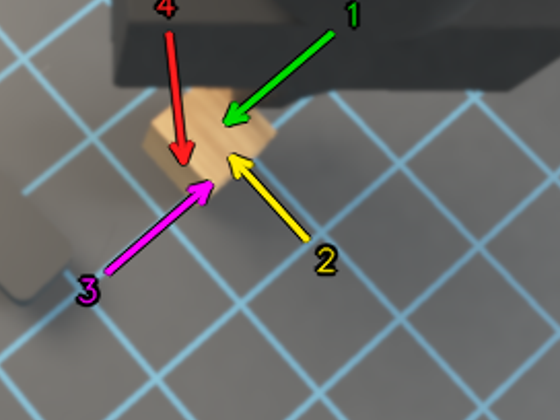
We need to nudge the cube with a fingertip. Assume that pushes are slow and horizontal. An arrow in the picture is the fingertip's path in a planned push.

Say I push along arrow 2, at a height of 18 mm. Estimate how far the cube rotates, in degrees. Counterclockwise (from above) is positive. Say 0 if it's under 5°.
0
